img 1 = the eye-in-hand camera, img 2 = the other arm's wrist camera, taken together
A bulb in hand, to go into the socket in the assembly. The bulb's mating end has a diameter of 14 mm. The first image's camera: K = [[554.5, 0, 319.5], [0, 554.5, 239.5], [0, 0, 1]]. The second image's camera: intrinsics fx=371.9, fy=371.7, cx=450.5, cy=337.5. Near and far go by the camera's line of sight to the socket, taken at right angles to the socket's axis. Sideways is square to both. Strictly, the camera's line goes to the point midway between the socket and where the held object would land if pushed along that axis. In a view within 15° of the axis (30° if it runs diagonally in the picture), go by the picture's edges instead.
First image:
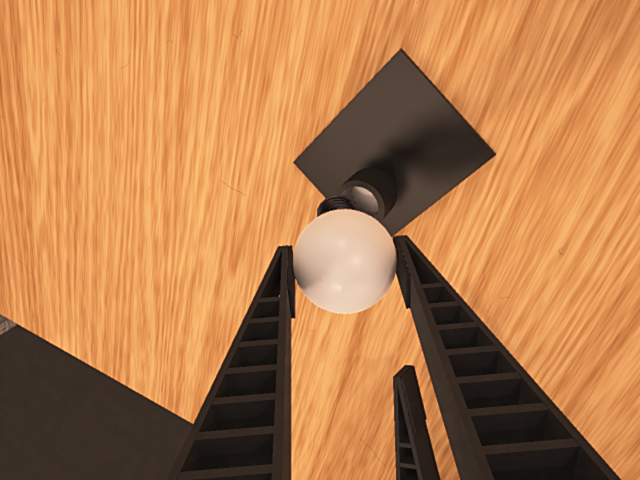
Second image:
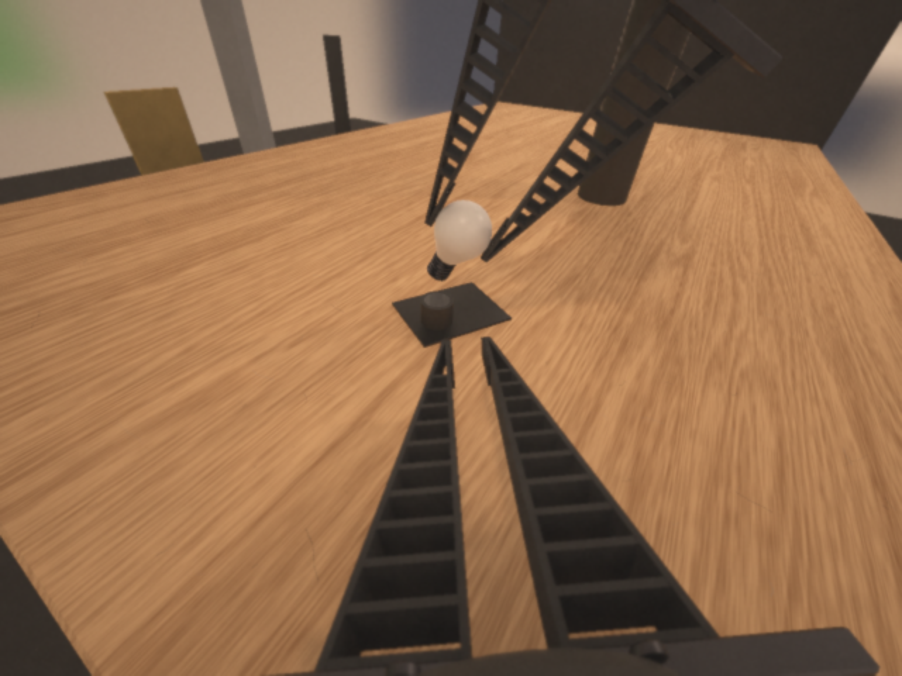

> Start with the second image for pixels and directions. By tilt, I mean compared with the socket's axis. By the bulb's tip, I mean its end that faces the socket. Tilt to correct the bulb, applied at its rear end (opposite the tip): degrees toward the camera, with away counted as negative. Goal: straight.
-12.1°
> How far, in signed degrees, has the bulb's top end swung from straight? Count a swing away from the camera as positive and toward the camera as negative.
-12.1°
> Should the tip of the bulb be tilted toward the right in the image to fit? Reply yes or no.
yes
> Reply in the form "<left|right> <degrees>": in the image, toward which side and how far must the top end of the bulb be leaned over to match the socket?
left 24.0
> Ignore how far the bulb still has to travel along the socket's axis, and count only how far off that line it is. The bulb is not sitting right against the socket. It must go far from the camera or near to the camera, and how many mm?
Near to the camera, by 4.2 mm.
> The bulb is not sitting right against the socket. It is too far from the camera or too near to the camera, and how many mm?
Too far from the camera, by 4.2 mm.
